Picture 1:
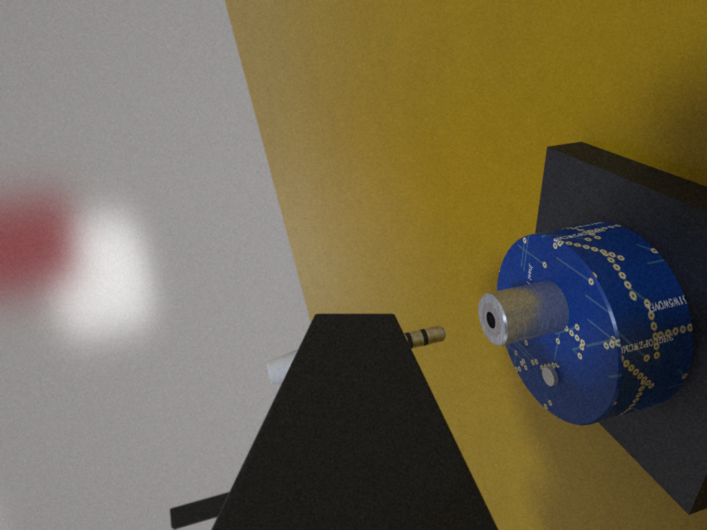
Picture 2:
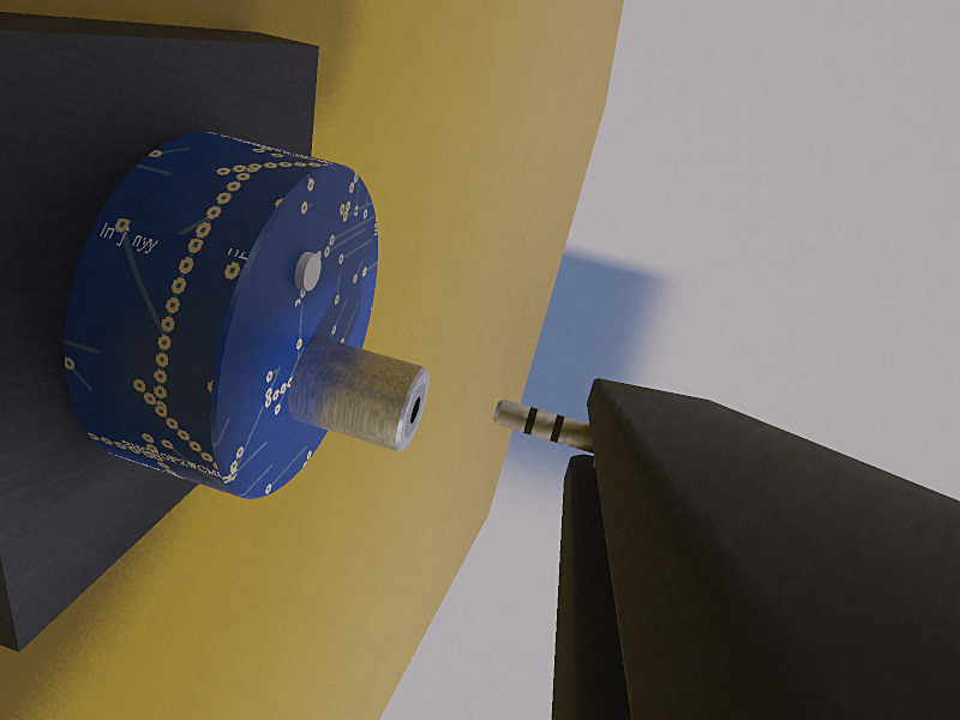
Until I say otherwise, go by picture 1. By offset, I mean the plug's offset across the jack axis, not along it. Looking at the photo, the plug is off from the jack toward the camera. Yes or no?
No
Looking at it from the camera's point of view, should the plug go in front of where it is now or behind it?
front
